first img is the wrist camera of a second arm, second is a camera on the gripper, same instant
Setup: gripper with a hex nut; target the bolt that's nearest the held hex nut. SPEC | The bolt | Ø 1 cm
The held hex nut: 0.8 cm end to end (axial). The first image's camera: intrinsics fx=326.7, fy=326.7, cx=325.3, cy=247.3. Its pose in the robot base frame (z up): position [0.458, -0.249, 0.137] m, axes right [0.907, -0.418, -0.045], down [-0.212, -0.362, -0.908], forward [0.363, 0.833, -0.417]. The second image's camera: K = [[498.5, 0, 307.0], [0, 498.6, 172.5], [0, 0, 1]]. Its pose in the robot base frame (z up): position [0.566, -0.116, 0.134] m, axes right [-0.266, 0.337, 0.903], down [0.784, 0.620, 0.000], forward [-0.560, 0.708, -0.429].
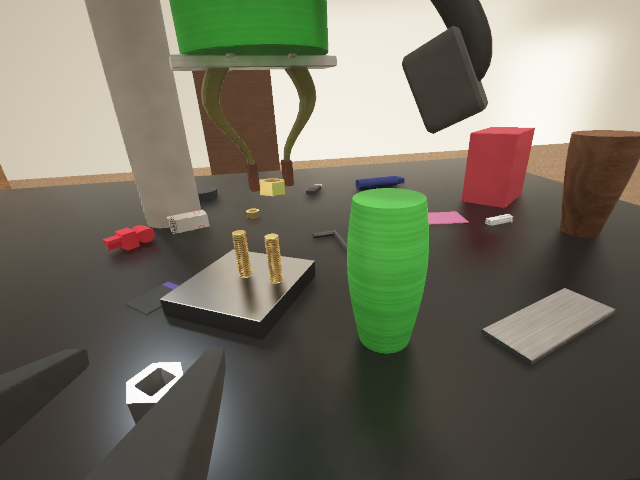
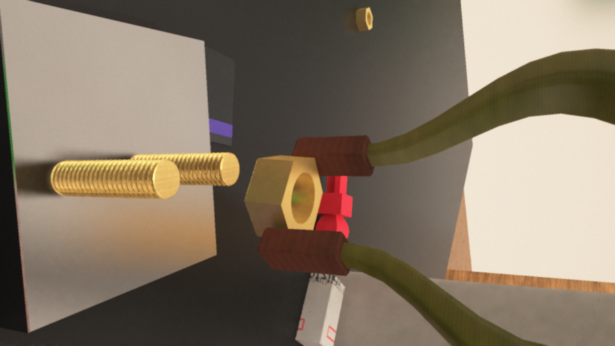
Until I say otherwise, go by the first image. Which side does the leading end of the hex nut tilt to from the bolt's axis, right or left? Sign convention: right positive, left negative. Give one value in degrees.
-3
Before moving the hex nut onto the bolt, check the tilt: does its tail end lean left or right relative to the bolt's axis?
right
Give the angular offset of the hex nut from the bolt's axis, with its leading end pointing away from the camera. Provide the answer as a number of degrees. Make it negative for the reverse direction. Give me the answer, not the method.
-3
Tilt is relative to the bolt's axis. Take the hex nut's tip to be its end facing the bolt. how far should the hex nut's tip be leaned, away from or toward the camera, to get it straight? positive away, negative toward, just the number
+3°
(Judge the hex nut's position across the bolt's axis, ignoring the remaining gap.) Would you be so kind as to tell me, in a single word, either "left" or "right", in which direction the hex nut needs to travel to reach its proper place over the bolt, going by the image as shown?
left
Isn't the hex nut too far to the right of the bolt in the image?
Yes
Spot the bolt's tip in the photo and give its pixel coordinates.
[271, 236]
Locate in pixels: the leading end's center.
[272, 193]
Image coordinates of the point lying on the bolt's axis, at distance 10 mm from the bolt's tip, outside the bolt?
[269, 222]
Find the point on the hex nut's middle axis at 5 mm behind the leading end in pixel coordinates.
[272, 185]
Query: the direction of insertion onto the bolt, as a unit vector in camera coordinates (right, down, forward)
[0.05, 0.91, 0.42]
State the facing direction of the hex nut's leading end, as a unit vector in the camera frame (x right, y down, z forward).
[-0.01, 0.93, 0.36]
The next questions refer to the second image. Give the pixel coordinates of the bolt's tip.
[167, 179]
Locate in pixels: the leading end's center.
[267, 194]
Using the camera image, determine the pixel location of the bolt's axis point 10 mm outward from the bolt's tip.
[200, 179]
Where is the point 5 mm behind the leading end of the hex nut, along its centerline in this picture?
[288, 196]
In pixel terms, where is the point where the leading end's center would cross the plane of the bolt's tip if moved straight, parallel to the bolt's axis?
[158, 192]
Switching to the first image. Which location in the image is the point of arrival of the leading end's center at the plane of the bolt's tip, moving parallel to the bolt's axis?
[277, 235]
